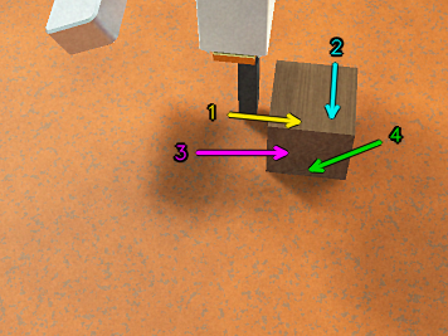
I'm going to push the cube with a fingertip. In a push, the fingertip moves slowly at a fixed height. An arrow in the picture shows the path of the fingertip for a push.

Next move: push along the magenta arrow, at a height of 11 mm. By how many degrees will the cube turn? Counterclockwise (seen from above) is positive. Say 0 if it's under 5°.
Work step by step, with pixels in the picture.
The push goes from [197, 152] to [285, 152].
In the picture, it goes mostly right.
The center of mass is at [311, 120]. Projected to the push's height, it's at [309, 133].
The push's line passes below the center of mass.
Pushing right, below the center of mass, turns it counterclockwise.
Answer: 11
